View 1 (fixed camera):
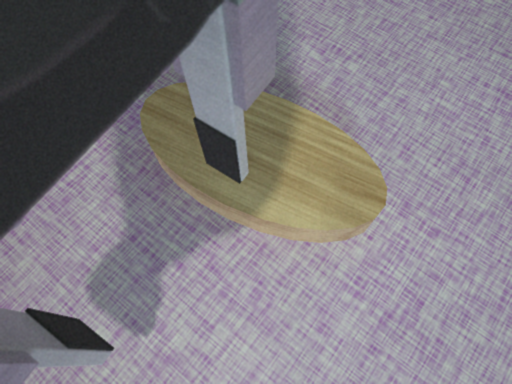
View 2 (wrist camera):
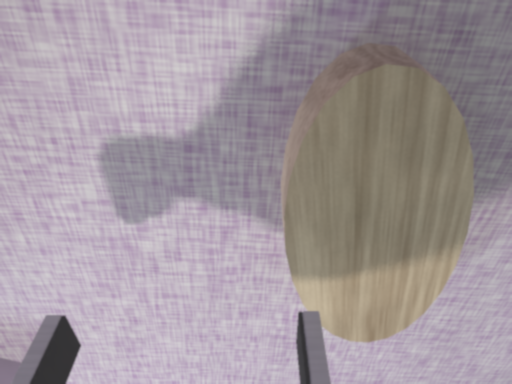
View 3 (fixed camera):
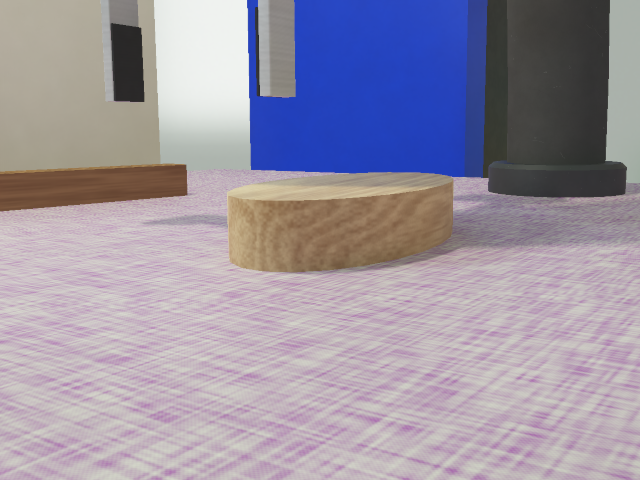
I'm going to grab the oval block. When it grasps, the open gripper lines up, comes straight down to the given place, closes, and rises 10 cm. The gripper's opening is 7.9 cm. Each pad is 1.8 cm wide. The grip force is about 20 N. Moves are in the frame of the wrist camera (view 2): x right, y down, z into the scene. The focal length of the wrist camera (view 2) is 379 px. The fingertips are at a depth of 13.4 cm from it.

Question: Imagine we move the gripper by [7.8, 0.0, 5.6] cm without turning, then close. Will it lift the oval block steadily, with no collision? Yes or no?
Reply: Yes

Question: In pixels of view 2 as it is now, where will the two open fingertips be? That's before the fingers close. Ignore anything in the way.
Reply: [283, 290] and [441, 287]

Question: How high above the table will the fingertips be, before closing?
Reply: 1.3 cm

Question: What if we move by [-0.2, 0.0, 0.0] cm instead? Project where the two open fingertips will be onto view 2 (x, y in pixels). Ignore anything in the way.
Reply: [67, 330] and [290, 327]

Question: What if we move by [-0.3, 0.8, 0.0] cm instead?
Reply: [65, 352] and [288, 349]

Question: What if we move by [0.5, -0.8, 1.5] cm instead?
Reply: [105, 297] and [306, 294]
